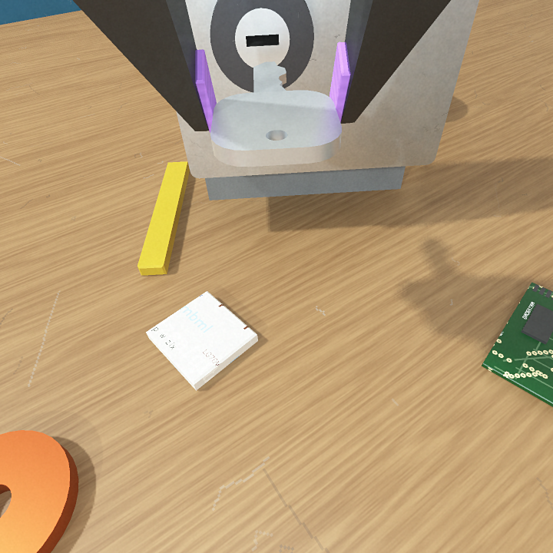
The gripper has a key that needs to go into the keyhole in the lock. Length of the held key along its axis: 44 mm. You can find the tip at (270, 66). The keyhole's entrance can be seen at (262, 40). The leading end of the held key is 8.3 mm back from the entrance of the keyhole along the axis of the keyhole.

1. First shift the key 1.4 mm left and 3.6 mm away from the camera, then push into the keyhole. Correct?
No. That move goes the wrong way. Move the key 1.4 mm left and 3.6 mm toward the camera. Then guide it straight in.
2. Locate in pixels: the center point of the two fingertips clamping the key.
(274, 115)
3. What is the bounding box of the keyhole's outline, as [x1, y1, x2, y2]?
[245, 34, 279, 46]
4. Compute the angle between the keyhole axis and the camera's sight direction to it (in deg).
16°
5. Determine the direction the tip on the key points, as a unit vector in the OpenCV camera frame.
[-0.05, -0.73, 0.68]
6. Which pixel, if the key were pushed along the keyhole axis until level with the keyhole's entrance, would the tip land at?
(269, 55)
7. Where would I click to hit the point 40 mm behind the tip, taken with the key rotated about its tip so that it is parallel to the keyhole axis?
(277, 145)
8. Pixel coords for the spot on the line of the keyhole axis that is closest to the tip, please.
(263, 51)
